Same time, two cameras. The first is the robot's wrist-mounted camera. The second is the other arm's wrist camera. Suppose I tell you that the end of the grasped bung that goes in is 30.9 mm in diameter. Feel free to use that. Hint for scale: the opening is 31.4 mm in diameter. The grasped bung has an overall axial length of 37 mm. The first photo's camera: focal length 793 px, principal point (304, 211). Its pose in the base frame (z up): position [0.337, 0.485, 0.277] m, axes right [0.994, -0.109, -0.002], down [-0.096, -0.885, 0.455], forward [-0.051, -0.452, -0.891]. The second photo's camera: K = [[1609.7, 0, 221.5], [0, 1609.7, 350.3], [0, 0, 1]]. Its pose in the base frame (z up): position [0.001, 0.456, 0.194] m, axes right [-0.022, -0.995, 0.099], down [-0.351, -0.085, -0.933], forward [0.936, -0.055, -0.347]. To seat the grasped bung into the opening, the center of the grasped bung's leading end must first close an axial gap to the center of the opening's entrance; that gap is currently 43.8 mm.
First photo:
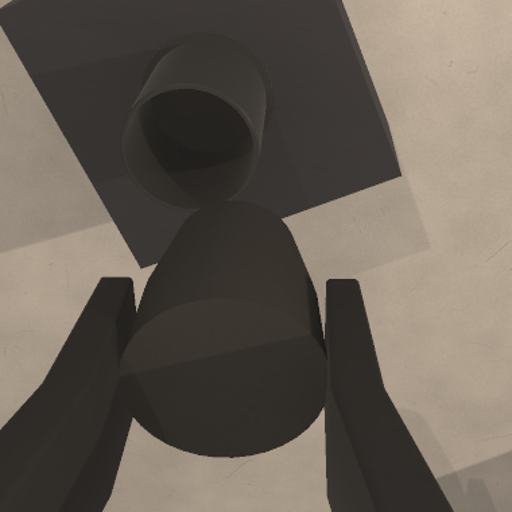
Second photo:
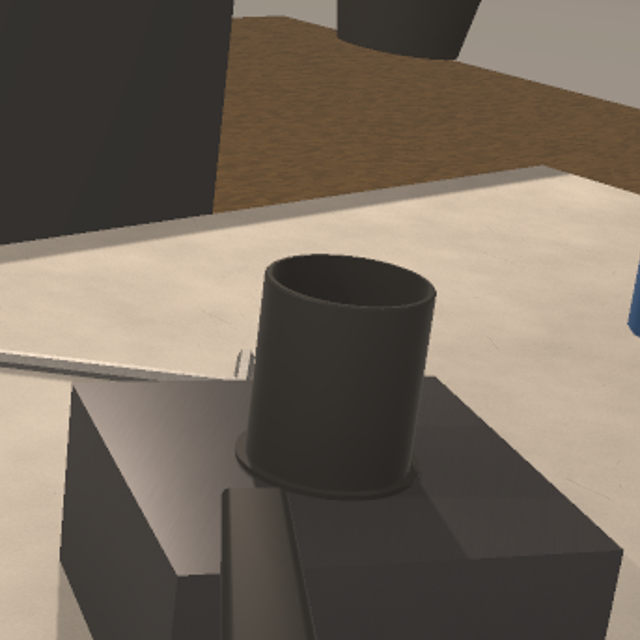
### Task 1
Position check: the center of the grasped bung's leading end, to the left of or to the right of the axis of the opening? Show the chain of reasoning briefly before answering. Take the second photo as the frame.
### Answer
Leading end at (397, 46), opening at (350, 279)
Gap along the axis ≈ 43.8 mm
Pushed straight in, it lands at (367, 260)
Its miss has a component of 14.2 px to the right
Scale that way ≈ 5.01 px/mm
Offset = 14.2 / 5.01 = 2.8 mm
Final answer: right
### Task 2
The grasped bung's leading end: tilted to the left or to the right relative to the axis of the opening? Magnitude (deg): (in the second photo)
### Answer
3 deg left
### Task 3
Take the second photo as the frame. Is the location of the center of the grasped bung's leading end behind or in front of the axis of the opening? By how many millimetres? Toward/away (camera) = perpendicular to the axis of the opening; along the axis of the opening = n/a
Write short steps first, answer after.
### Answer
The second photo: leading end at (397, 46), opening at (350, 279)
The first photo: leading end at (235, 253), opening at (189, 150)
Let g be the gap along the axis, d the offset away from the second photo's camera, and s the offset to the right in the second photo
s ≈ 2.8 mm
In the second photo it looks 46.1 mm out along the axis: 0.95 g + 0.3 d = 46.1
In the first photo it looks 14.6 mm across the axis (right is positive): 0.95 d + 0.32 s = 14.6
Solving: g = 44.0 mm, d = 14.4 mm
Final answer: 14.4 mm behind
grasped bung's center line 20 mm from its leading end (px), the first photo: (230, 316)
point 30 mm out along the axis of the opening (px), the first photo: (170, 206)
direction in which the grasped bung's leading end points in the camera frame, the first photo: [-0.03, -0.50, 0.86]
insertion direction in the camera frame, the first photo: [0.00, -0.45, 0.89]
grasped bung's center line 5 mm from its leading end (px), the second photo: (402, 21)
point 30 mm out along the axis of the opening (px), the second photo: (370, 129)
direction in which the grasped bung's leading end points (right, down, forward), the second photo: [-0.16, 0.94, 0.32]
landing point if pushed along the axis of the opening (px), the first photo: (249, 163)
